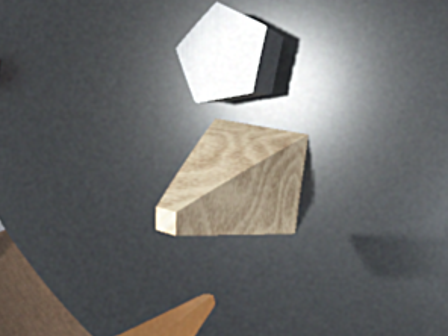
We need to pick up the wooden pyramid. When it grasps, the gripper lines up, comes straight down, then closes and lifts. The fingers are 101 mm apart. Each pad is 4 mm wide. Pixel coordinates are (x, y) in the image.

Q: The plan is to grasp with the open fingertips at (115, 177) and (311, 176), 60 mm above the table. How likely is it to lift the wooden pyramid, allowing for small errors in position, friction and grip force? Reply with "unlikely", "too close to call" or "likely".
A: too close to call
